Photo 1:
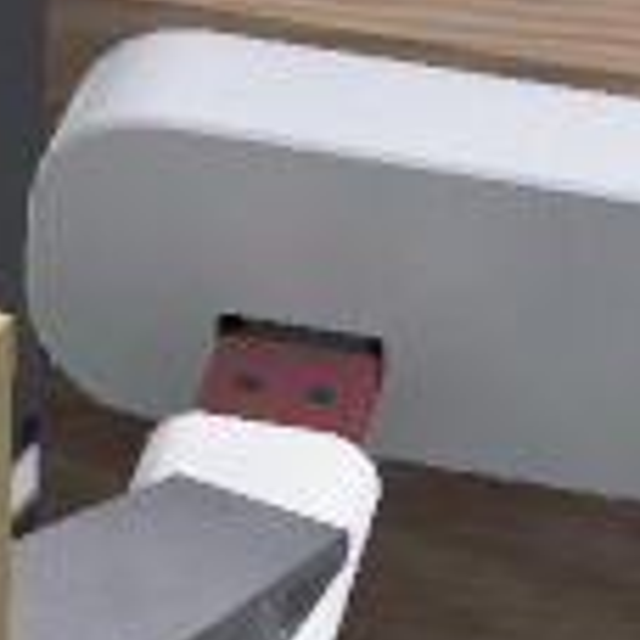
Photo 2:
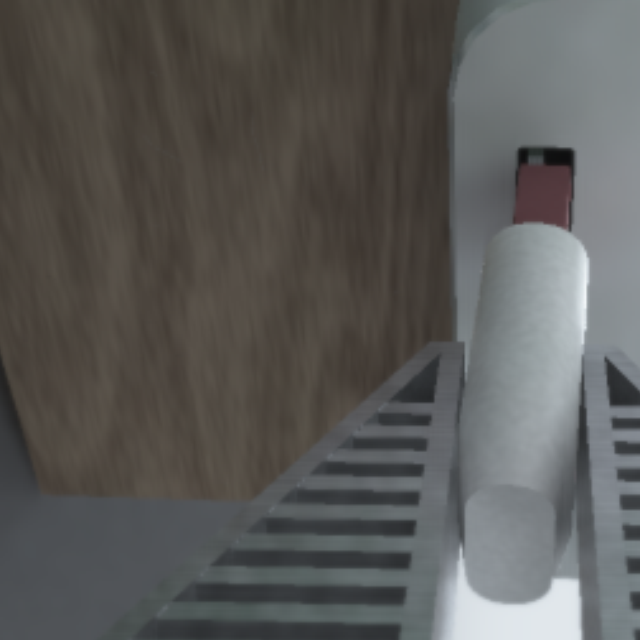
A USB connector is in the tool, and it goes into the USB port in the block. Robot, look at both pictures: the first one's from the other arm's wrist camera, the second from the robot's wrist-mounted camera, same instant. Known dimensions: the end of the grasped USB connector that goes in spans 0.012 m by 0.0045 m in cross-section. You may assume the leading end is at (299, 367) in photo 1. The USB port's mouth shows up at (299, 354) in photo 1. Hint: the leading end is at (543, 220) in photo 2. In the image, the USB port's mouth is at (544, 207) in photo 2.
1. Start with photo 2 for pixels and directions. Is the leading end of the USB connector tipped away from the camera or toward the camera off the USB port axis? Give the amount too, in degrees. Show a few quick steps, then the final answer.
Leading end at (543, 220)
30 mm back along its center line: (519, 448)
If it were straight, that would be at (538, 450)
The difference has a component of 1.5 px toward the camera
At about 9.5 px/mm, that's 1.5 / 9.5 = 0.2 mm
Its back end leans asin(0.2 / 30) = 0° that way
So: 0 degrees

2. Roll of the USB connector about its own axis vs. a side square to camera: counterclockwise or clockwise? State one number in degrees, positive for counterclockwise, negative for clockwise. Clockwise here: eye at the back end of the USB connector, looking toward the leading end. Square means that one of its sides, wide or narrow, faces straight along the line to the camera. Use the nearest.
4

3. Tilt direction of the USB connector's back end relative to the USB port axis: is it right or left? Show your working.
Leading end at (543, 220)
30 mm back along its center line: (519, 448)
If it were straight, that would be at (538, 450)
The difference has a component of 18.9 px left
At about 13.14 px/mm, that's 18.9 / 13.14 = 1.4 mm
Its back end leans asin(1.4 / 30) = 3° that way, so its leading end points right
So: left
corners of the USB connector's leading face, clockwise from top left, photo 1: (221, 330), (380, 355), (377, 403), (219, 378)
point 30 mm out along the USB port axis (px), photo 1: (209, 600)
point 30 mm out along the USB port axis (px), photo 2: (539, 432)
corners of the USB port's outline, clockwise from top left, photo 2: (516, 146), (576, 147), (569, 264), (514, 262)
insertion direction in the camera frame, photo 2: [0.03, -0.69, 0.72]
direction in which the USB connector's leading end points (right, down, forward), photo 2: [0.08, -0.68, 0.73]
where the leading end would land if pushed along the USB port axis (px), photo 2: (544, 210)
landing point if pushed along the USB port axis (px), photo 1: (303, 355)
